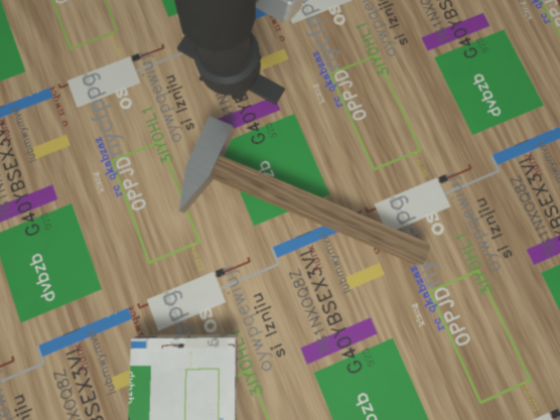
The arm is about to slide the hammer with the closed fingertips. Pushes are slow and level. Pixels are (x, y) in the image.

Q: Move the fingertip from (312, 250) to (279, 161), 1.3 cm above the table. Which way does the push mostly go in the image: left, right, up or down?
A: up

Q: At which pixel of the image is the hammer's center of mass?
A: (221, 165)

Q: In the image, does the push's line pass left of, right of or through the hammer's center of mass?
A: Right of it

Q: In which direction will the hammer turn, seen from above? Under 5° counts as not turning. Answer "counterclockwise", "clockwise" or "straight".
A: counterclockwise
